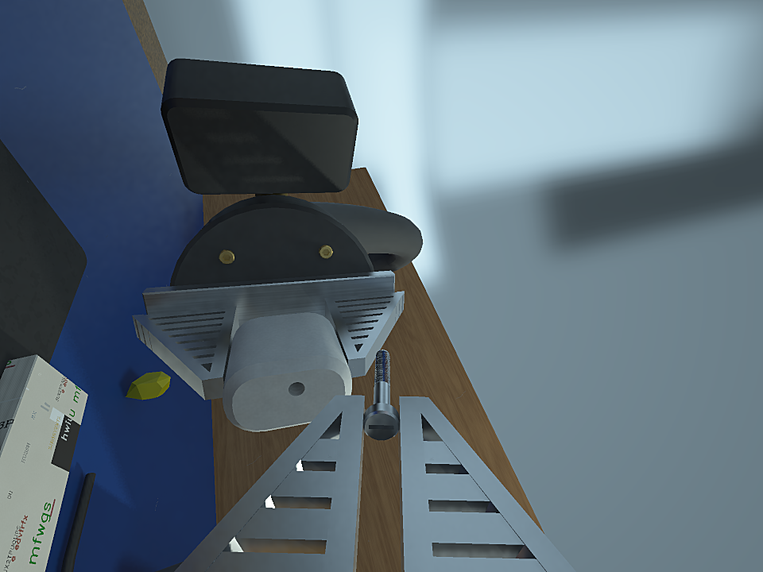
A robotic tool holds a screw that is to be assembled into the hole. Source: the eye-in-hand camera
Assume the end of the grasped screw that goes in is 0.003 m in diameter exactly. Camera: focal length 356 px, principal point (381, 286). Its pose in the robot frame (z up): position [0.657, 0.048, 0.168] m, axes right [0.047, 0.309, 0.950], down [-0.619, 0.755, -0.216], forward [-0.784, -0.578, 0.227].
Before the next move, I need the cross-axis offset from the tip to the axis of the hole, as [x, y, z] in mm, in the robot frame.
[-8.1, 4.9, -19.4]
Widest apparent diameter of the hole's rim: 17 px
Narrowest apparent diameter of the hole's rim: 13 px
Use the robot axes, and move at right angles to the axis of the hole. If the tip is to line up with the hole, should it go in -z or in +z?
-z
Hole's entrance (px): (296, 389)
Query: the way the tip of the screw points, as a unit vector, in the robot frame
[-0.55, -0.78, 0.29]
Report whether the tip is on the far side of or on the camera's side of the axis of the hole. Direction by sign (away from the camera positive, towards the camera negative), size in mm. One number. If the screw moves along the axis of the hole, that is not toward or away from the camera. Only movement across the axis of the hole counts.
-7.6
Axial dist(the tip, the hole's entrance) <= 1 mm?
No
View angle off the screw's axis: 29°
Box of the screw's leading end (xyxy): [375, 349, 389, 361]
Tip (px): (382, 355)
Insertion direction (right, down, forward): [-0.29, -0.32, 0.90]
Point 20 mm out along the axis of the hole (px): (304, 452)
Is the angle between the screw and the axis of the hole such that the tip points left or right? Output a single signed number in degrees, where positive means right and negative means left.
17
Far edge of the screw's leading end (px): (384, 361)
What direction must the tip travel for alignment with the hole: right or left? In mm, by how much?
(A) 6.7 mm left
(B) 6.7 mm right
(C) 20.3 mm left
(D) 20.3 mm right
C
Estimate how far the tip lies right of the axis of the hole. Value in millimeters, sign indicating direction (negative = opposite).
20.3
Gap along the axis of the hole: 10.3 mm
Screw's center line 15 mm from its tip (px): (381, 399)
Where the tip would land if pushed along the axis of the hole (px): (370, 333)
